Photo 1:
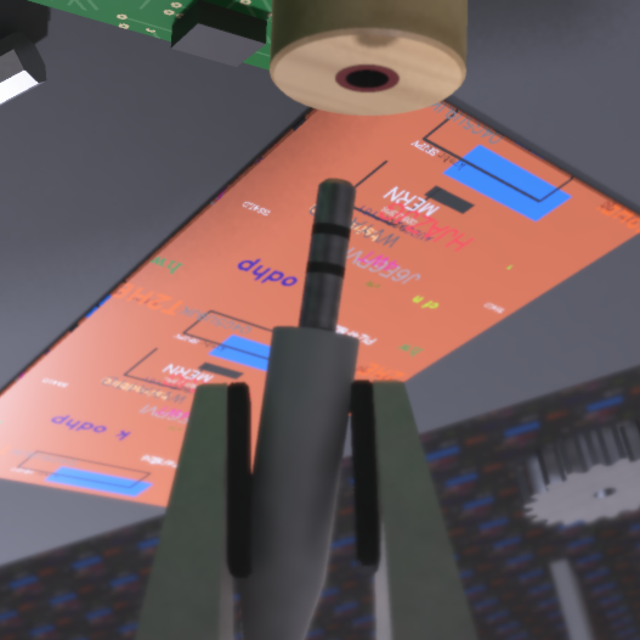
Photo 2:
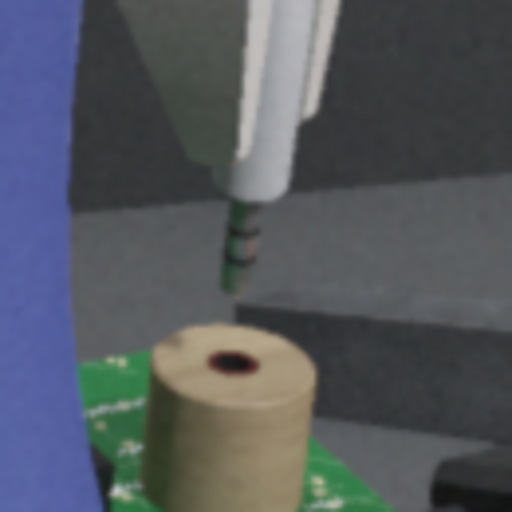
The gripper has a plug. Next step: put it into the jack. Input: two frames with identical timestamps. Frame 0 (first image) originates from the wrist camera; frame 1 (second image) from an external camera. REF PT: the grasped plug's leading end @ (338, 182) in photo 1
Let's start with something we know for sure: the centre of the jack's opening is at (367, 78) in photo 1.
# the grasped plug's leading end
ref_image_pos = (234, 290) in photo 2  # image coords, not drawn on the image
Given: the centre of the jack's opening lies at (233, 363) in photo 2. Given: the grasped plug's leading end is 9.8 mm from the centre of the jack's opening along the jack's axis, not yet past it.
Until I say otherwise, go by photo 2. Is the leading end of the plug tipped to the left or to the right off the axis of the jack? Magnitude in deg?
2° left
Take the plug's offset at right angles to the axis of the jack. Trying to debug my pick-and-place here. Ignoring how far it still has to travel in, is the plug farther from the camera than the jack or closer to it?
Closer
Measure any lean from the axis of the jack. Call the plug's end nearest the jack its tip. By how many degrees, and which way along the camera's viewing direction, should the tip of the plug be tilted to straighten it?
8° toward the camera
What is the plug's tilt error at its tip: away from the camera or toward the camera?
The tip is off by 8° away from the camera.
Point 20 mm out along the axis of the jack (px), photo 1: (360, 292)
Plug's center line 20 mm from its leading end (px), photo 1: (306, 399)
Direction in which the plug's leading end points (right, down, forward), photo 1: [0.14, -0.99, 0.03]
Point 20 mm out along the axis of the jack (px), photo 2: (251, 195)
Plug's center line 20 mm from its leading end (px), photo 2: (256, 131)
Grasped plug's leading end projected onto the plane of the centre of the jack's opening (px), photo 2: (225, 372)
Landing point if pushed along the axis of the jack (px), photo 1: (341, 78)
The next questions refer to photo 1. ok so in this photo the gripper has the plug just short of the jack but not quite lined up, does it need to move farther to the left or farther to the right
farther to the right
